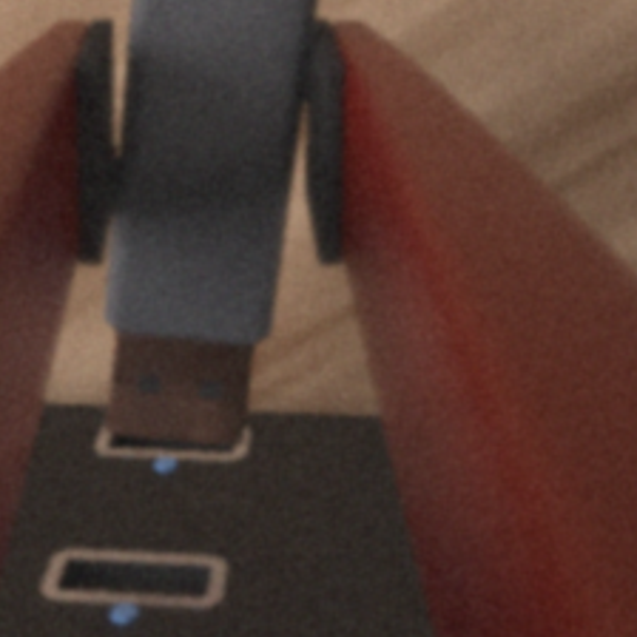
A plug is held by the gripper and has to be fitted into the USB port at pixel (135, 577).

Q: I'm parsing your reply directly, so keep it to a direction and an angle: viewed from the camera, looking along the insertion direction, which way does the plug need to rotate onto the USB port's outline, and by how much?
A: clockwise 6°
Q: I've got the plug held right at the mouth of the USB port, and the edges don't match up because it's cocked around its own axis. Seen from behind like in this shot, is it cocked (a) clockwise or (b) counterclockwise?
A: b
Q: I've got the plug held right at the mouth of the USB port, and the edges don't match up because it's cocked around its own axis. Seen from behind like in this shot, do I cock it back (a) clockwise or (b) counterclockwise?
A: a
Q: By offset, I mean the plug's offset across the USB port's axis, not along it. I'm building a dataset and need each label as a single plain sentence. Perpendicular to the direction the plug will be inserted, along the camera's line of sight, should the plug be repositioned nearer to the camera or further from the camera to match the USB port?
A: It should be repositioned nearer to the camera.
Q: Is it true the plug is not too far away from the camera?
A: No
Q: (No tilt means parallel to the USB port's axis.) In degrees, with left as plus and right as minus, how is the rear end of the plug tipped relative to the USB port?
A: -6°
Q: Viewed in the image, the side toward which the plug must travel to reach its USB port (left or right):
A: Left
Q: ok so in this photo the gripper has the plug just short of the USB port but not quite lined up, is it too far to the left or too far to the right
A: too far to the right
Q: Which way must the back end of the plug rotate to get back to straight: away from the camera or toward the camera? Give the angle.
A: Away from the camera, 11°
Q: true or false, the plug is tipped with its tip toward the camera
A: false
